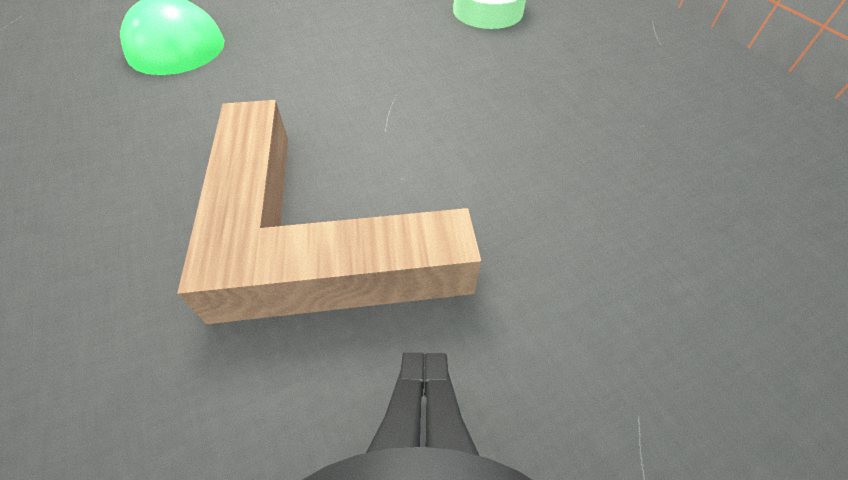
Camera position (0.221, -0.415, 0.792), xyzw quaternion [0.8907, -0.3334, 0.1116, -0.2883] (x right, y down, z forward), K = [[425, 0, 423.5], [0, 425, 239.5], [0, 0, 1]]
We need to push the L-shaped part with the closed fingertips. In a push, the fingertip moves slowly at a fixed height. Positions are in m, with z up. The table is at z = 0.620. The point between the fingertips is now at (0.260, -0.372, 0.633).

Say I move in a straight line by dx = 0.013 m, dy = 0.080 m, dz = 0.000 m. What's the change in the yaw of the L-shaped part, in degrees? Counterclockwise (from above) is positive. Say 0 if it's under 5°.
10

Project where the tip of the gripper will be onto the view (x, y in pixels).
(333, 219)

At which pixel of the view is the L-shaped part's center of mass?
(296, 224)

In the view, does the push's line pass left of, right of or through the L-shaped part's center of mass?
Right of it
